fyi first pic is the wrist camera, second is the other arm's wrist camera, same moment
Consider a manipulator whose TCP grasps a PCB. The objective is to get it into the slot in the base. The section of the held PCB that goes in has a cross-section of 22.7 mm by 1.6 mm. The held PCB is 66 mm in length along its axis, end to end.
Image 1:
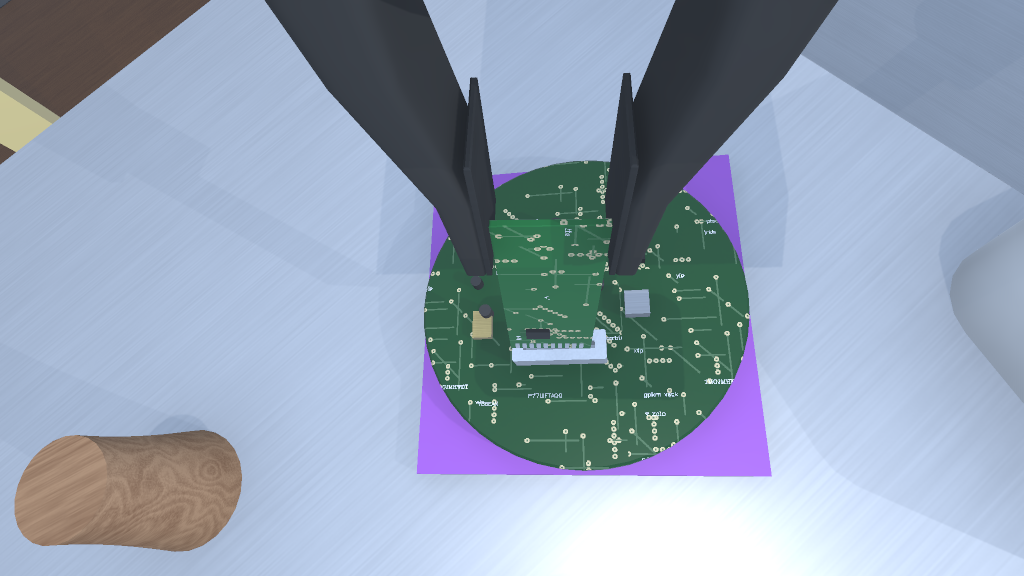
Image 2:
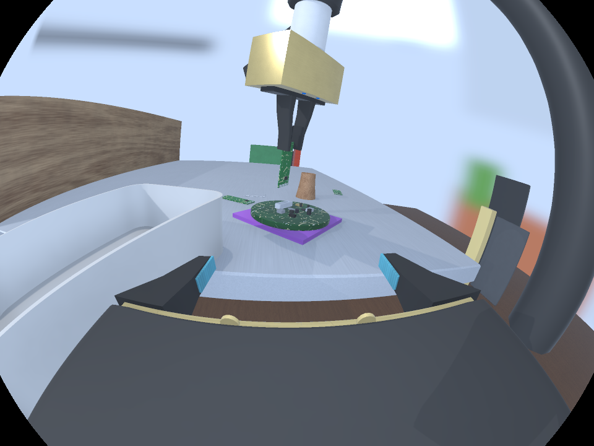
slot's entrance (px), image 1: [558, 345]
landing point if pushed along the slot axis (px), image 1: [558, 362]

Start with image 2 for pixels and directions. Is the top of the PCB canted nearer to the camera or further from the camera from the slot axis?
nearer

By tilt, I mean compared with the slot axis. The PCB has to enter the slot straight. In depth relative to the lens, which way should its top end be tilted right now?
Away from the lens
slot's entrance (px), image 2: [284, 202]
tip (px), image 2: [282, 186]
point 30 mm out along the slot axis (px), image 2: [286, 182]
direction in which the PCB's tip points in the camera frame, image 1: [0.06, 0.44, 0.90]
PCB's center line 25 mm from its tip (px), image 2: [284, 170]
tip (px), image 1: [550, 345]

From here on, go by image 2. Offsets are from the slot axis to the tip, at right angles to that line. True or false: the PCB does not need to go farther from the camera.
True

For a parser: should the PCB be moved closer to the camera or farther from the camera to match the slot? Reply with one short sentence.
It should be moved closer to the camera.

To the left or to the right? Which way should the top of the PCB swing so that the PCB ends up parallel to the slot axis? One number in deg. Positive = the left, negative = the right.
1
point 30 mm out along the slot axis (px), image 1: [547, 320]
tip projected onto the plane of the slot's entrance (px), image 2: [281, 201]
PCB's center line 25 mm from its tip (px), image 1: [550, 310]
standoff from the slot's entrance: 2.3 cm
